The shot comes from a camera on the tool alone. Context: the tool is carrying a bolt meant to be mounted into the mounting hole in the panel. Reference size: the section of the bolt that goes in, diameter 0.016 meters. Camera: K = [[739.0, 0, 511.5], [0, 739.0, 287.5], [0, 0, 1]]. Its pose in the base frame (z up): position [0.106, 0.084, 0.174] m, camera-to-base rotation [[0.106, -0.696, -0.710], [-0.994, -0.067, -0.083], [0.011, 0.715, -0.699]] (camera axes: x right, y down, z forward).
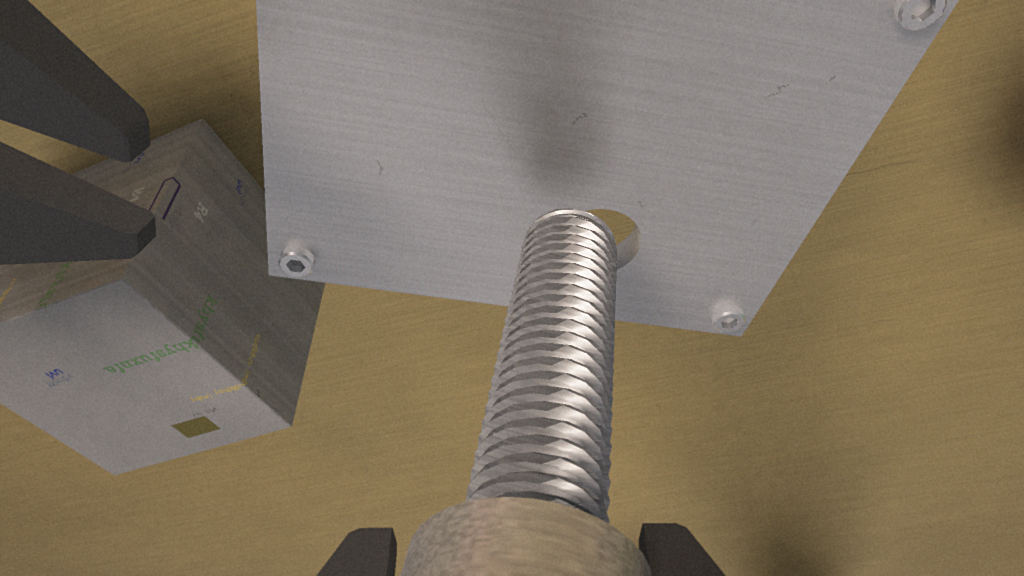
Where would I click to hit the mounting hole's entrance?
(596, 243)
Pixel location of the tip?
(569, 247)
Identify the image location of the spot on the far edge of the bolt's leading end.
(573, 282)
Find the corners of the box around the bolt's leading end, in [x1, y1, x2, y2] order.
[526, 209, 613, 282]
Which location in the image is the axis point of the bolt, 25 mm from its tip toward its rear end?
(557, 344)
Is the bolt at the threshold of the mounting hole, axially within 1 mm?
No
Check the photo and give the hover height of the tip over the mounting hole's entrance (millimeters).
11.4
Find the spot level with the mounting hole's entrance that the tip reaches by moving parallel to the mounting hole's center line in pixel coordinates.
(565, 203)
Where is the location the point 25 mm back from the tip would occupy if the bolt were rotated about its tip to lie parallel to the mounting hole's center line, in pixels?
(581, 365)
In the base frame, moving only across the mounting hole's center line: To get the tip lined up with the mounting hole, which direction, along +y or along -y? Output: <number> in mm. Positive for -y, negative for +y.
7.2
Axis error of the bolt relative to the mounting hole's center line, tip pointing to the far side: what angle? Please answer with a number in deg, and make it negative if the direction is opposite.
10
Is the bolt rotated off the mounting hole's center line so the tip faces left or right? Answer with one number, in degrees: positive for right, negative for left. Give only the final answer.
7
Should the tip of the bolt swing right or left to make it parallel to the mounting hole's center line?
Left
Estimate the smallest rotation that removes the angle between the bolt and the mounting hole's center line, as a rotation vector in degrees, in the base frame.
[9, -8, 0]
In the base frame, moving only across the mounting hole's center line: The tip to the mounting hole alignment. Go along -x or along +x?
-x
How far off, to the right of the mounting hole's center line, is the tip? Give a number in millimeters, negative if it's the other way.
-4.7
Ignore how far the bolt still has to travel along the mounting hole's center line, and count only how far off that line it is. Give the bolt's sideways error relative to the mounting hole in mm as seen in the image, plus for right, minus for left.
-4.7 mm
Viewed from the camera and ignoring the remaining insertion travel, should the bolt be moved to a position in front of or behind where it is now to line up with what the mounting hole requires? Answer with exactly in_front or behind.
behind
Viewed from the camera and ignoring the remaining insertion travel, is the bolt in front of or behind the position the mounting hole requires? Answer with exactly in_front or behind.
in_front
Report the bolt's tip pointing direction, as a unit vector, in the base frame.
[-0.14, -0.16, -0.98]
